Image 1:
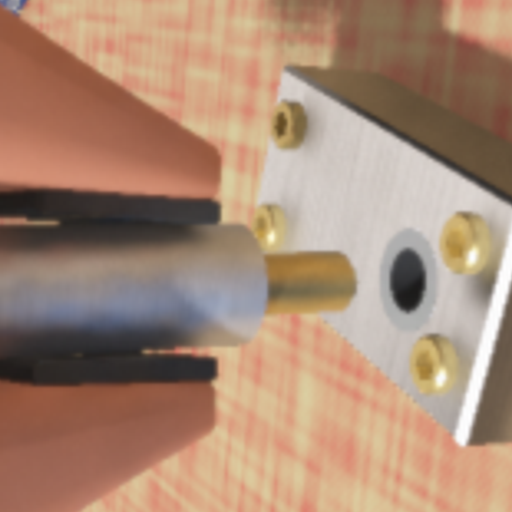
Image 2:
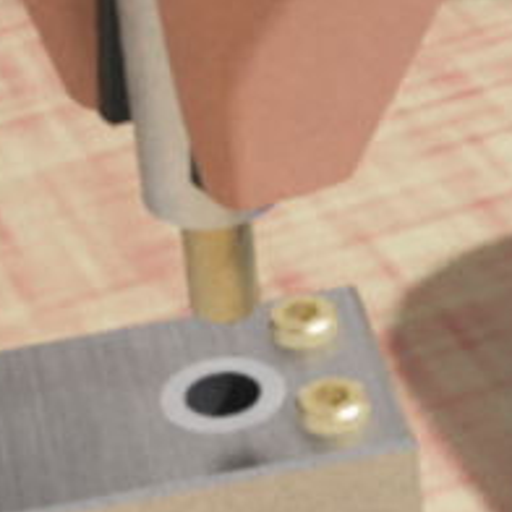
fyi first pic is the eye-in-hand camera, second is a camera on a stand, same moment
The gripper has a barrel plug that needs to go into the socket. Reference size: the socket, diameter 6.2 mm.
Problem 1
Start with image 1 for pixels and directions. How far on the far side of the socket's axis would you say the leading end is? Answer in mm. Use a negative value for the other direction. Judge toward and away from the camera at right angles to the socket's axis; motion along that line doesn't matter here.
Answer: -1.2
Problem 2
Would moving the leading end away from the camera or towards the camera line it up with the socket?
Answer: away
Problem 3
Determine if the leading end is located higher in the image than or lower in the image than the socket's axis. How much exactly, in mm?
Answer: lower, 0.1 mm
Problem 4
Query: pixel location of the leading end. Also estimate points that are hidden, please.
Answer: [346, 281]
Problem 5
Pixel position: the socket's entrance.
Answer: [408, 280]
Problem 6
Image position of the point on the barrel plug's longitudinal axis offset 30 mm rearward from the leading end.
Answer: [23, 289]
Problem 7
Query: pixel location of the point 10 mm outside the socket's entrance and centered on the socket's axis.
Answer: [316, 280]
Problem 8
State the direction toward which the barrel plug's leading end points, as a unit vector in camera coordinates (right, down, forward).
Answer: [0.87, -0.03, 0.50]
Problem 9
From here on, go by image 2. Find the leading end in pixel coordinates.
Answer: [225, 310]
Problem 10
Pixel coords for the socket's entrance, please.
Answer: [222, 394]
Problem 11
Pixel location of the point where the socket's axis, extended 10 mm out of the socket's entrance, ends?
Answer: [209, 288]
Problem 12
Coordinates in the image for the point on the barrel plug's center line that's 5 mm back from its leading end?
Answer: [220, 256]
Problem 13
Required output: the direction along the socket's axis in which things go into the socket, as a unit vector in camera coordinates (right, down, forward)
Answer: [0.11, 0.78, 0.61]
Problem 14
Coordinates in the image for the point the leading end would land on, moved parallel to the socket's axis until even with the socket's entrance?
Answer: [235, 389]
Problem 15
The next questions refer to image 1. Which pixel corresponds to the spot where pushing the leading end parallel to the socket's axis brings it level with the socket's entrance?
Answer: [414, 281]
